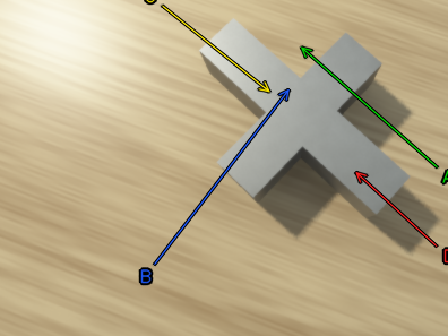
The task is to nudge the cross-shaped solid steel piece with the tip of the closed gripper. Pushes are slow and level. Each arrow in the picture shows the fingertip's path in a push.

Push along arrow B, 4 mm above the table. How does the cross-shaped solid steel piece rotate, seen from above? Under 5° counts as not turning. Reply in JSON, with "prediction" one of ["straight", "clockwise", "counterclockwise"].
{"prediction": "clockwise"}
